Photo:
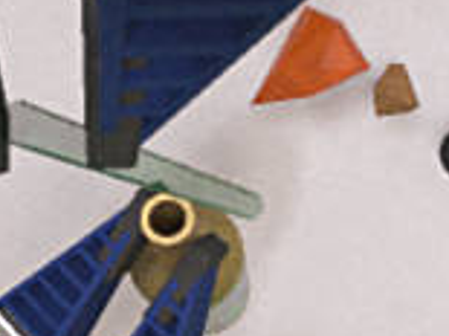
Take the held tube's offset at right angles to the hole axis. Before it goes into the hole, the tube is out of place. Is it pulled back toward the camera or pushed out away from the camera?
Pulled back

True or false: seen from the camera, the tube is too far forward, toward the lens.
True

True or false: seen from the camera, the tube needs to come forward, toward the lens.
False

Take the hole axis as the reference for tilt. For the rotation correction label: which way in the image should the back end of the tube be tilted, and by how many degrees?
Right, 21°

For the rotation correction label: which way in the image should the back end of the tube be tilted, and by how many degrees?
Right, 21°

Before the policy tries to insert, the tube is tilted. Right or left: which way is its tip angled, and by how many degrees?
Right, 21 degrees

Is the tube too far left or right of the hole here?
right

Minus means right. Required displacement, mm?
23 mm
